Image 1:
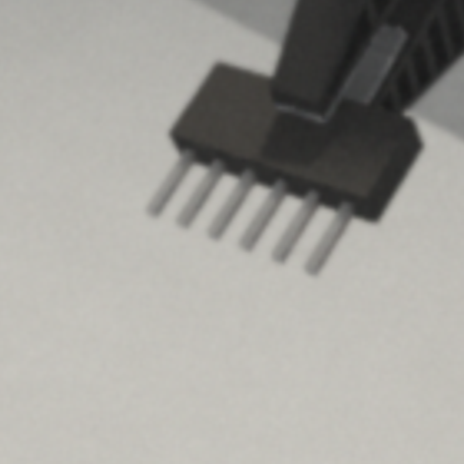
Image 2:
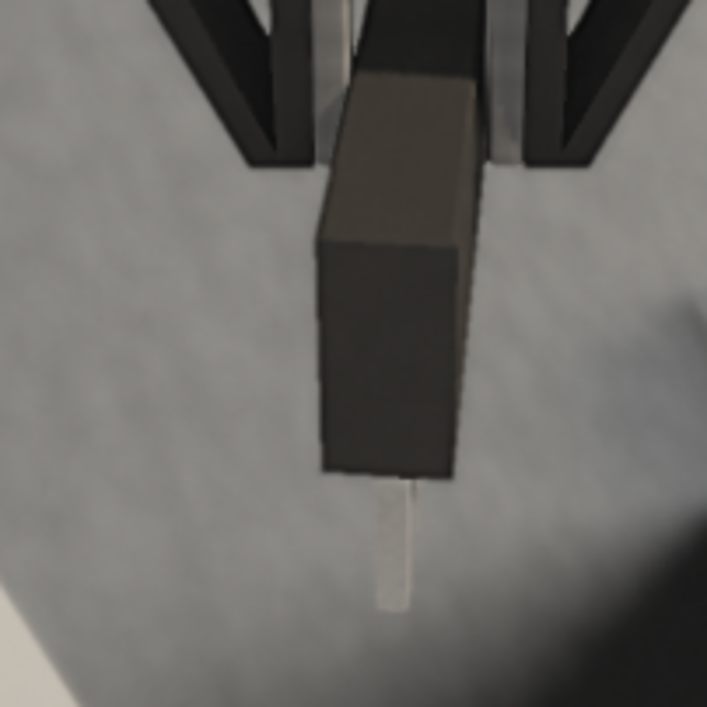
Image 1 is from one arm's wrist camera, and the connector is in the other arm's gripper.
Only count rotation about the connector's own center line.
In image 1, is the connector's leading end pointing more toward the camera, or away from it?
Toward
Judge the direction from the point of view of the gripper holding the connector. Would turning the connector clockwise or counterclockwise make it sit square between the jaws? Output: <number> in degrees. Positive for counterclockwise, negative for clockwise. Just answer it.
5
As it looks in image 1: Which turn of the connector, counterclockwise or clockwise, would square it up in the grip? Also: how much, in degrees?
5° clockwise
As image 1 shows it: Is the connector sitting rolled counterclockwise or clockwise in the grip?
Counterclockwise
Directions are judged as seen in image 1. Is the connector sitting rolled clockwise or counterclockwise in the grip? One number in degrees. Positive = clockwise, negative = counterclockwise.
-5
